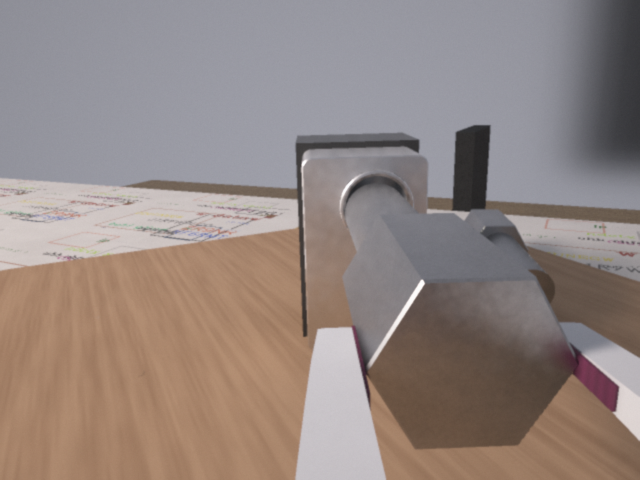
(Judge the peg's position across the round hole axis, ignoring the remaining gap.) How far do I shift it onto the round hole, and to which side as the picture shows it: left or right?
0.8 mm to the right
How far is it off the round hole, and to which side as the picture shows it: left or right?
0.8 mm to the left
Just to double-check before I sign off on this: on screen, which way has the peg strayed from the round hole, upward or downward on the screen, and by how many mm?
Downward, 1.8 mm
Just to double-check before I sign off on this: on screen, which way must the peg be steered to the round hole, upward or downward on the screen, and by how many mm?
Upward, 1.8 mm
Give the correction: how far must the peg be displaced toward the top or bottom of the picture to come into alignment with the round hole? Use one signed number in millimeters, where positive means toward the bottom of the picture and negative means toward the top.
-1.8 mm
